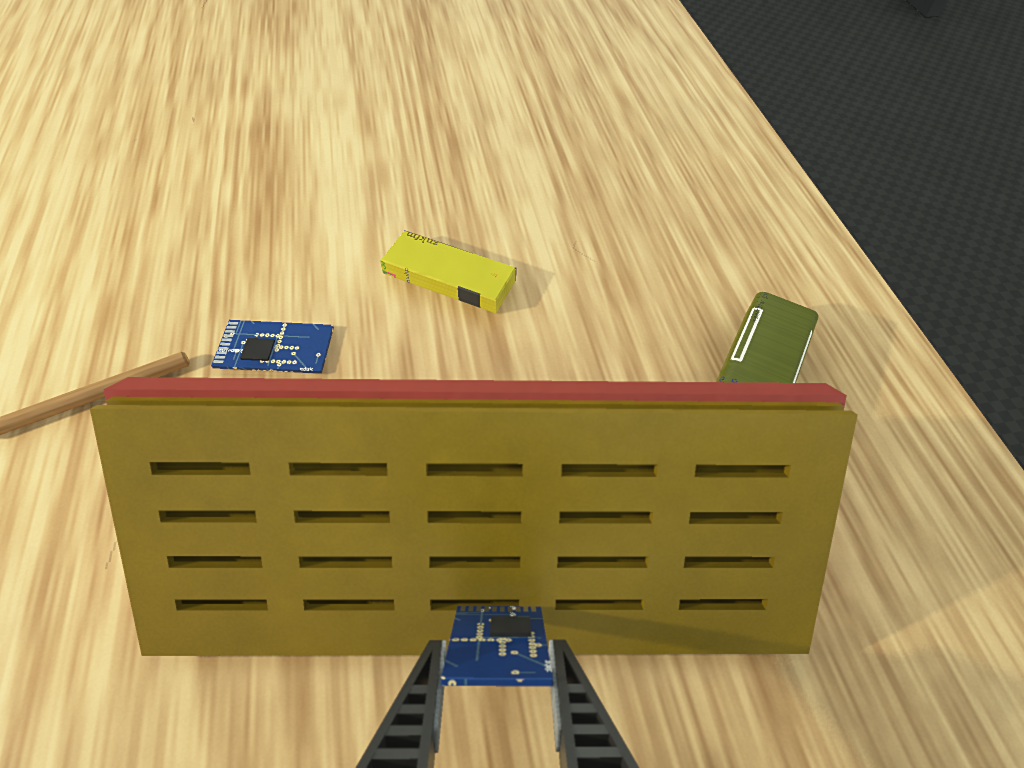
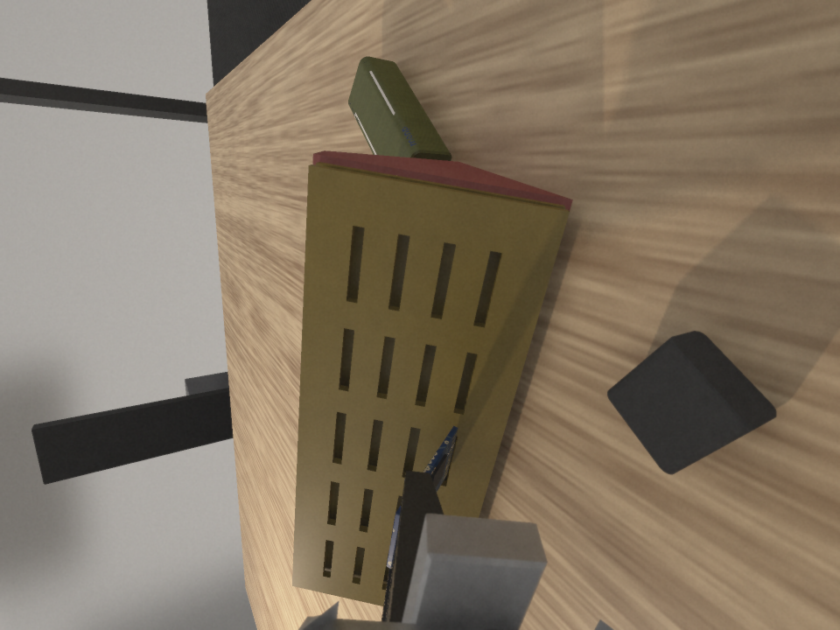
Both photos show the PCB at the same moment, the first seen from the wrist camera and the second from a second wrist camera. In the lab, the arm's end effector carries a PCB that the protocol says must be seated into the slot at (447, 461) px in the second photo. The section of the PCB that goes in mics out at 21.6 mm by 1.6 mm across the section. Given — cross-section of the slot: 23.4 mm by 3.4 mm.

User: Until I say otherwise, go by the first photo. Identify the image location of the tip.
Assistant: (499, 608)

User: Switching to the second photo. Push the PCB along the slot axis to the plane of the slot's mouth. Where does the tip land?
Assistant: (450, 447)

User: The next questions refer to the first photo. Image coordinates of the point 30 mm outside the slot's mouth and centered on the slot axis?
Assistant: (470, 696)

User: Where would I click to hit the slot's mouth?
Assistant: (475, 604)

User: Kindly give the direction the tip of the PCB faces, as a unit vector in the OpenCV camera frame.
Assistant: [-0.01, 0.02, 1.00]

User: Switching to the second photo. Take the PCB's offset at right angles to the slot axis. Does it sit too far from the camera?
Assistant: No.

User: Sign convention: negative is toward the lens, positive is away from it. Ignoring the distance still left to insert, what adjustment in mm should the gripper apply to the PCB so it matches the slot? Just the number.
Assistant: 6.2

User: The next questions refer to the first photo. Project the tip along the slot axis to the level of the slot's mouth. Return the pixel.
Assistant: (499, 605)

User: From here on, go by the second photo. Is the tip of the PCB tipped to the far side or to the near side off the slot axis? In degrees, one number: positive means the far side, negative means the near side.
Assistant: 1

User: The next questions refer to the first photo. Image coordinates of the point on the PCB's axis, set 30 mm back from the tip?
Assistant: (497, 659)

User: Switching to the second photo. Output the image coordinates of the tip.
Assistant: (450, 450)

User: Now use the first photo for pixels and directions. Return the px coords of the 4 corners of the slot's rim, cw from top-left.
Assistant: (430, 599), (519, 599), (519, 610), (430, 610)

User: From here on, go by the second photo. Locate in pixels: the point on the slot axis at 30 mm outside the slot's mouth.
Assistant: (439, 536)

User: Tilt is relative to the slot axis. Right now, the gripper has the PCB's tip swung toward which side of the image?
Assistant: Right

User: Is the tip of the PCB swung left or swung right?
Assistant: It's swung right.

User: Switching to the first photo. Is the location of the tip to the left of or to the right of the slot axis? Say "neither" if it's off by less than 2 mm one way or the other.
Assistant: right

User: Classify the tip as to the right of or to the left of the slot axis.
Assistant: right
